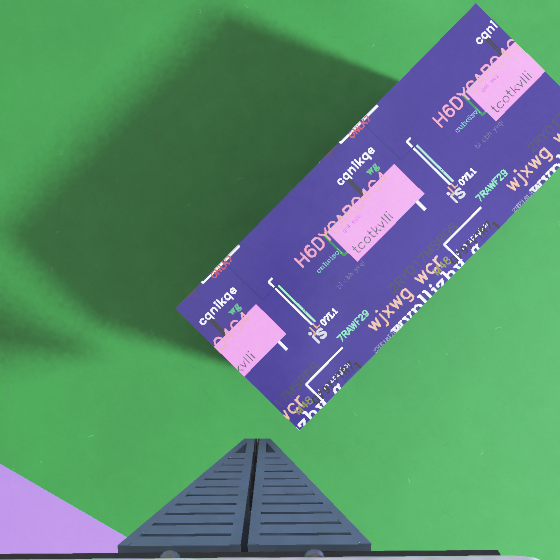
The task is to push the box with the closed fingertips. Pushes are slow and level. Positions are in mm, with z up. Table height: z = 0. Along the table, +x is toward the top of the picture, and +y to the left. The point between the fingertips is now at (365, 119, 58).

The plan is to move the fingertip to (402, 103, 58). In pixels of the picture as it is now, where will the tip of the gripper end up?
(299, 349)

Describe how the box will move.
It slides along with almost no turn.
